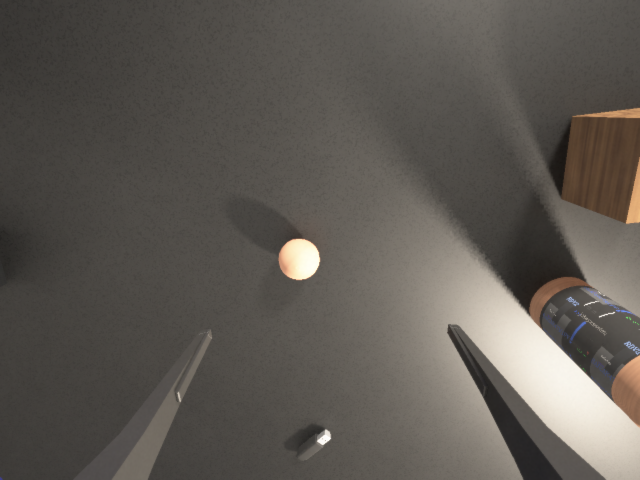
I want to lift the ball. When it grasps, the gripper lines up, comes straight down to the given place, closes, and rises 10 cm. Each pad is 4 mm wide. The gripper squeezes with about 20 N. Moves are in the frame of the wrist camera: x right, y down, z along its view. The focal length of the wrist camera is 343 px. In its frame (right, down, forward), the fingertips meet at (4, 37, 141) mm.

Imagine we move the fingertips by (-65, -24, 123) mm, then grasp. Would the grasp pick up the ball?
No

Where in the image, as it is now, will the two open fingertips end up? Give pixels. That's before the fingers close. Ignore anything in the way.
(178, 259) and (303, 255)
